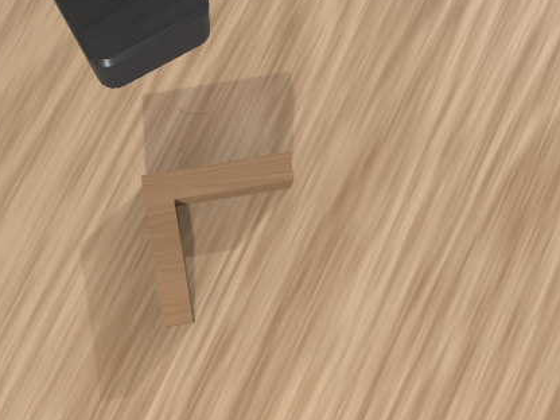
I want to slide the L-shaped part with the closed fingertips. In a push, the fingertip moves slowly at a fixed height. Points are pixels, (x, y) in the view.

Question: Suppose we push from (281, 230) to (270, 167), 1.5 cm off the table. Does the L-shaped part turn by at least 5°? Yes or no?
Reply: Yes
